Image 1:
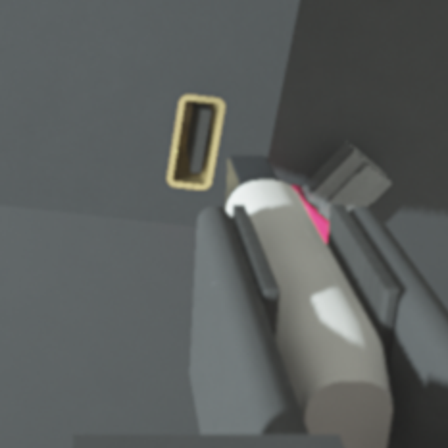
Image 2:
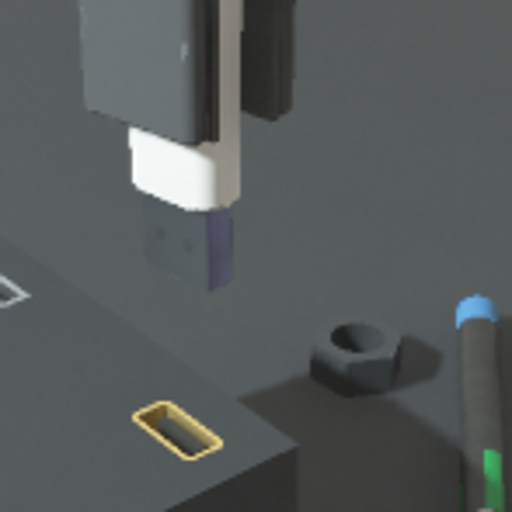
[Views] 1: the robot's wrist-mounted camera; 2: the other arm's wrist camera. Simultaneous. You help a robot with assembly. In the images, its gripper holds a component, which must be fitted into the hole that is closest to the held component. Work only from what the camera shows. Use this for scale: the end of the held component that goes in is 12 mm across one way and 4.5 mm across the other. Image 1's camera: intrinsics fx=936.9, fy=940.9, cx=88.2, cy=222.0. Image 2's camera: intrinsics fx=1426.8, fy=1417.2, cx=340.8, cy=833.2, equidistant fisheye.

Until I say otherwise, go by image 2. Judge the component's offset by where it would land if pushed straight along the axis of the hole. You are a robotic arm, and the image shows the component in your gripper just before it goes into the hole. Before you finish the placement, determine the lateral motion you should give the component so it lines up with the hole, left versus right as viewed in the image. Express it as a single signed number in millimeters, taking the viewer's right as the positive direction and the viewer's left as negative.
-2.4 mm
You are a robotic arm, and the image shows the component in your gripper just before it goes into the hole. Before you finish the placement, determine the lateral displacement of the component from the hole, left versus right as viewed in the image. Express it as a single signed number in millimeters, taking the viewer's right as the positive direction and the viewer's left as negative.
+2.4 mm
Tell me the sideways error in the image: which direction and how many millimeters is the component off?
Right, 2.4 mm
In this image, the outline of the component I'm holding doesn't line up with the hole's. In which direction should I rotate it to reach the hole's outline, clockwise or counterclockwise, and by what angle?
Clockwise, 6°.
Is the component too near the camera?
No
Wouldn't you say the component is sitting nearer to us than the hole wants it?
No
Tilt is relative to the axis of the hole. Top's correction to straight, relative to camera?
2° toward the camera.
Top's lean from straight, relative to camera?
2° away from the camera.
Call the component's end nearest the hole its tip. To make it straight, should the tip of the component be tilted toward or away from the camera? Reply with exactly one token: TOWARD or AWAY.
AWAY
